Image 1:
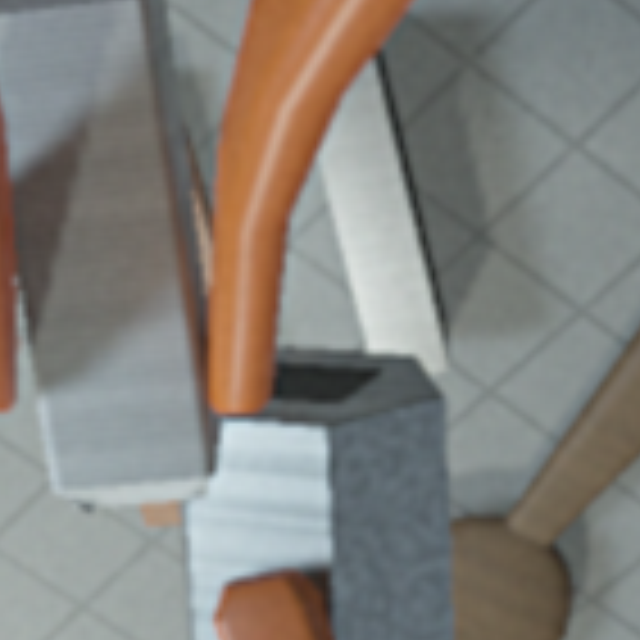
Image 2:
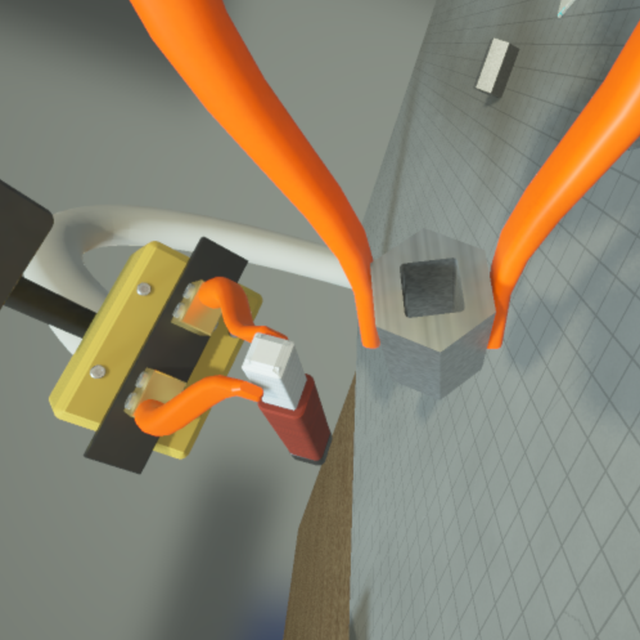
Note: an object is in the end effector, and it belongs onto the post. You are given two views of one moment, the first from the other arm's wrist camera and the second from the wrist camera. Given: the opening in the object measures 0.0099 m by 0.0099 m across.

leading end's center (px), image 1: (303, 382)
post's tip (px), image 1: (145, 483)
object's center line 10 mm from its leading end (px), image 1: (309, 505)
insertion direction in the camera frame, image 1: [-0.15, -0.94, -0.29]
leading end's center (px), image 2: (433, 349)
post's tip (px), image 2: (266, 352)
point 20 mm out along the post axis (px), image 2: (249, 317)
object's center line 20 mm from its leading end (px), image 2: (432, 317)
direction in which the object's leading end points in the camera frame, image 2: [0.02, 0.38, 0.92]
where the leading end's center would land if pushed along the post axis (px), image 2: (430, 362)
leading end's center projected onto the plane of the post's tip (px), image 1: (290, 275)
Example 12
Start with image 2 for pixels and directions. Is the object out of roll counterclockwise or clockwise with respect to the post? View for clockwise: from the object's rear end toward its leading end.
counterclockwise
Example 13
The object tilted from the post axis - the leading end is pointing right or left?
right
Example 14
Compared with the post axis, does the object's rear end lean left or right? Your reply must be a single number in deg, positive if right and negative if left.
-6
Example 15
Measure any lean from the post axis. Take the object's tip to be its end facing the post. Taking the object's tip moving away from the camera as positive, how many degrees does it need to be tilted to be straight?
-2°
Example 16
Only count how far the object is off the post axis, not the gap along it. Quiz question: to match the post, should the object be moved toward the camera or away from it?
Away from it
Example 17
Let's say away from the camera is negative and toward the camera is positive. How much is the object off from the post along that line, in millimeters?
+7.9 mm
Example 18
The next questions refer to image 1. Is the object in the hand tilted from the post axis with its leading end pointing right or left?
right
